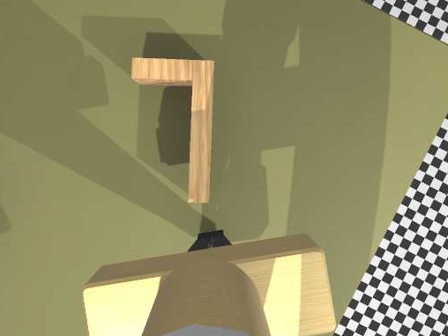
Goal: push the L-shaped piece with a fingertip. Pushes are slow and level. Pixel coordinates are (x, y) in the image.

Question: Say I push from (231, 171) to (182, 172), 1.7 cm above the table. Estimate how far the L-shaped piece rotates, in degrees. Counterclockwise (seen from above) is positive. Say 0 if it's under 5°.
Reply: -25
